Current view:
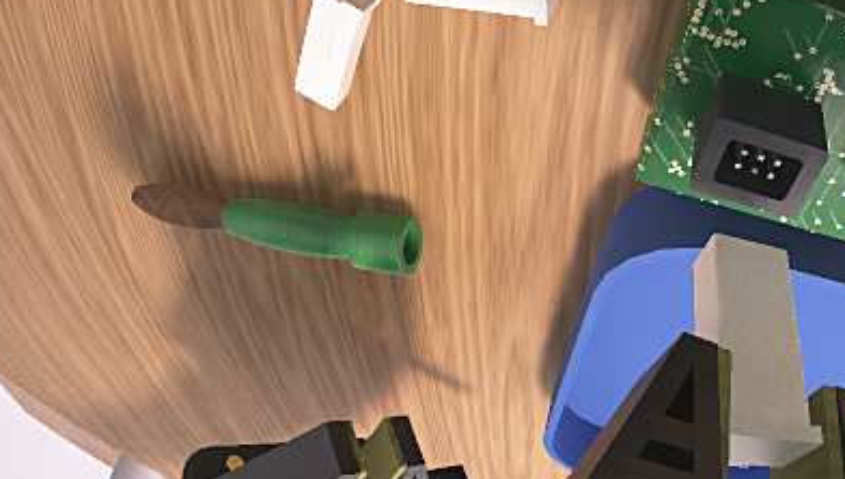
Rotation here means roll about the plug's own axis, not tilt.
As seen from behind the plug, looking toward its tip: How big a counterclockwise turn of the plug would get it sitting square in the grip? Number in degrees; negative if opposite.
-6
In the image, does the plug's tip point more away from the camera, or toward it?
Away
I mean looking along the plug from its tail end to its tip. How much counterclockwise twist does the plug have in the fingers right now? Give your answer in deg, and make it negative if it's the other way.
6
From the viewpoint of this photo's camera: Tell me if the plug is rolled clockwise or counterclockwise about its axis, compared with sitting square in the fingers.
Counterclockwise
